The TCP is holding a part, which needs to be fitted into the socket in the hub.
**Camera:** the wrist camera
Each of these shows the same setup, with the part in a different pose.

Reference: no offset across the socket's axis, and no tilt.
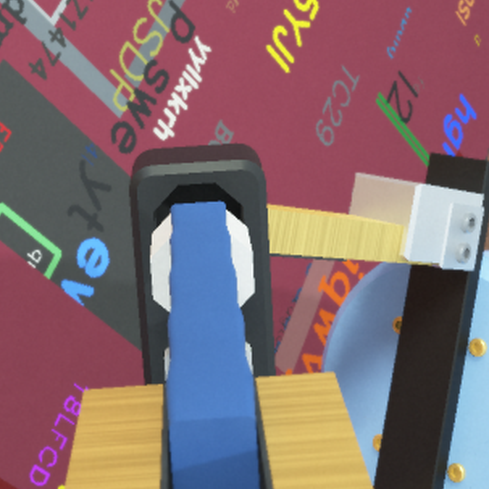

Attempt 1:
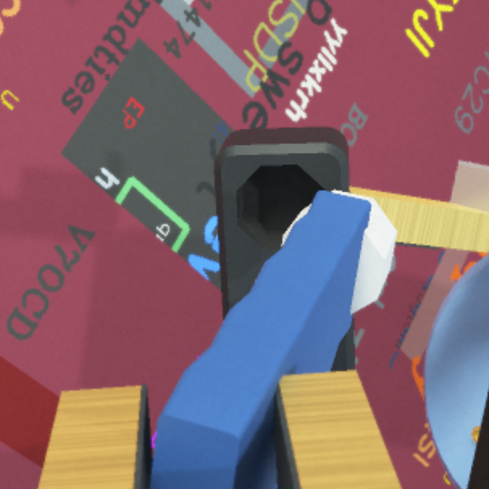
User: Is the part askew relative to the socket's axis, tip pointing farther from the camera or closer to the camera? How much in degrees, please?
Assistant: 2° closer
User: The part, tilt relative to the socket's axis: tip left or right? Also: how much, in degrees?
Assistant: 11° right
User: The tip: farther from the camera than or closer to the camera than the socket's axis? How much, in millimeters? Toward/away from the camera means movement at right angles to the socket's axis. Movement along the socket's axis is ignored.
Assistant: 1.6 mm closer
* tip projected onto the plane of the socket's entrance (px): (346, 207)
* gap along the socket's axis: 18.3 mm

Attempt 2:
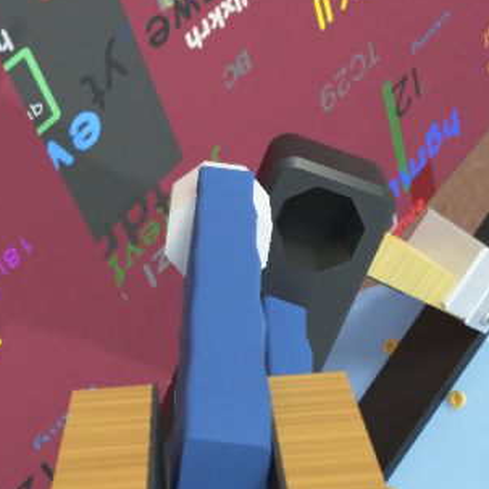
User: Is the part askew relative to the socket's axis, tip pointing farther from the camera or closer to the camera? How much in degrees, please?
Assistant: 0°
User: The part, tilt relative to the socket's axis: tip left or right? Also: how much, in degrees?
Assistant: 0°
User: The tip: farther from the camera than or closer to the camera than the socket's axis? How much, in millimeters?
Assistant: 14.5 mm closer
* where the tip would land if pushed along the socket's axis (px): (219, 172)
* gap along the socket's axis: 16.8 mm

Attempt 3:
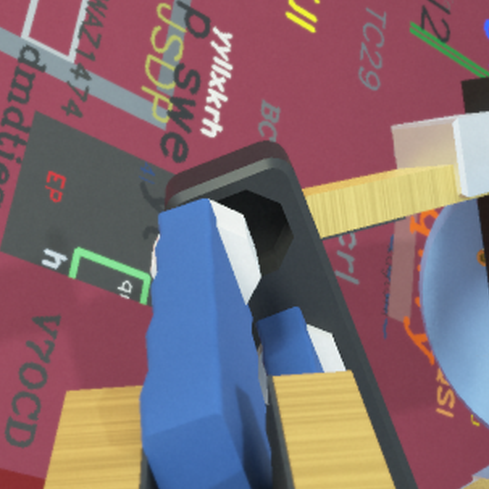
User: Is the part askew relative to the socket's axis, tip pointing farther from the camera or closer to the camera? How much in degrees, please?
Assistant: 1° farther
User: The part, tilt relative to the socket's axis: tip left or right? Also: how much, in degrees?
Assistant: 1° right
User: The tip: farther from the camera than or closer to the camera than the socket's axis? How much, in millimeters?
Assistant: 2.7 mm closer
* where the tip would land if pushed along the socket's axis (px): (203, 229)
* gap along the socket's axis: 9.6 mm

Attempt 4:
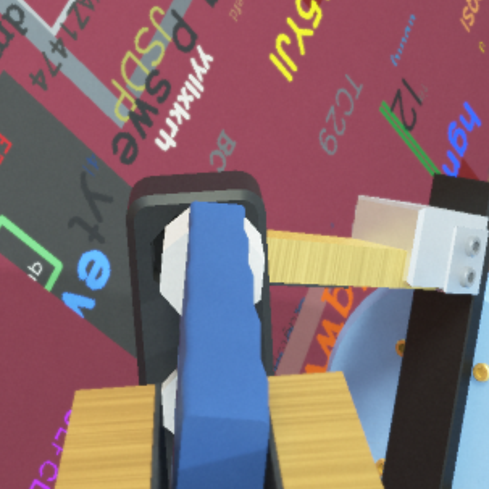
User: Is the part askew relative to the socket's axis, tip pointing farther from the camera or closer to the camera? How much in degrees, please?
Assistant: 0°
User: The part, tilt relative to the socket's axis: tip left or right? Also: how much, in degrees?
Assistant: 1° right
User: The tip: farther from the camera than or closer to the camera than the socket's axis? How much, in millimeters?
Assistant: 4.3 mm closer
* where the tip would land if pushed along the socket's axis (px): (210, 235)
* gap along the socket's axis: 6.9 mm

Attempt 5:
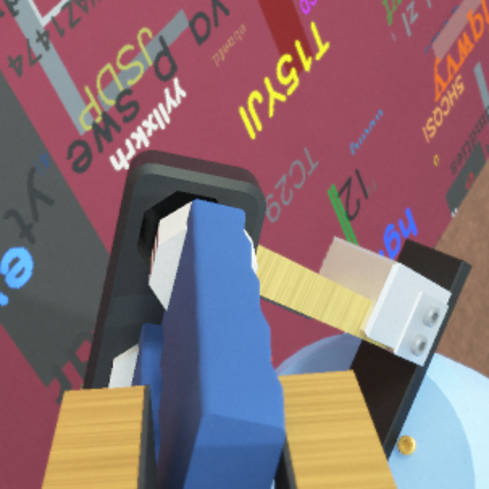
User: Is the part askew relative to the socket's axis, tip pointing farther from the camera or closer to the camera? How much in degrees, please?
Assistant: 3° closer
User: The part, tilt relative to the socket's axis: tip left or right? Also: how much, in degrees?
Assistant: 1° right
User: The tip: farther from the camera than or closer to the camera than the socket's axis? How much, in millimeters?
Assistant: 1.0 mm farther
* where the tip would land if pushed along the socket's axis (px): (200, 243)
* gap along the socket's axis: 2.9 mm

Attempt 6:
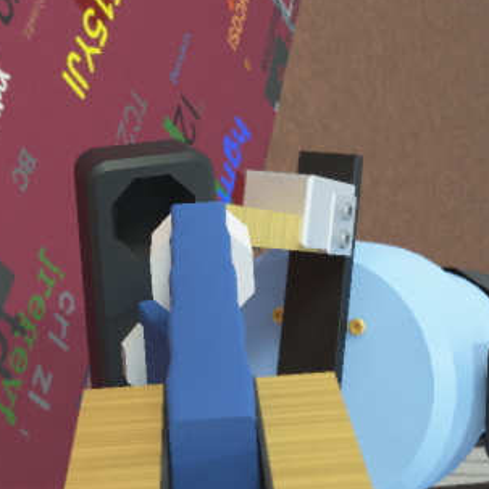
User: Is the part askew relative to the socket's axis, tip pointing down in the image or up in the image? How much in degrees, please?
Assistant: 2° up
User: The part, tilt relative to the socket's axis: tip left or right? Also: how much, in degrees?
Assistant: 15° right
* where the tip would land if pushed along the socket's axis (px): (169, 217)
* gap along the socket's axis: 22.8 mm

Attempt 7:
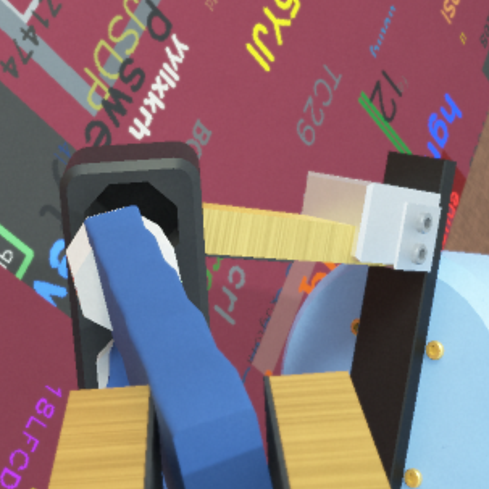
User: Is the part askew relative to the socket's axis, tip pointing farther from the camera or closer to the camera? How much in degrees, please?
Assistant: 3° farther
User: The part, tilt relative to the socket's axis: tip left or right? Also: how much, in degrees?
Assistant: 11° left
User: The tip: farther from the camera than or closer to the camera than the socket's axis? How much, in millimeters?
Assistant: 2.9 mm farther
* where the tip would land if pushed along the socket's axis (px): (119, 240)
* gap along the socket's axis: 8.6 mm
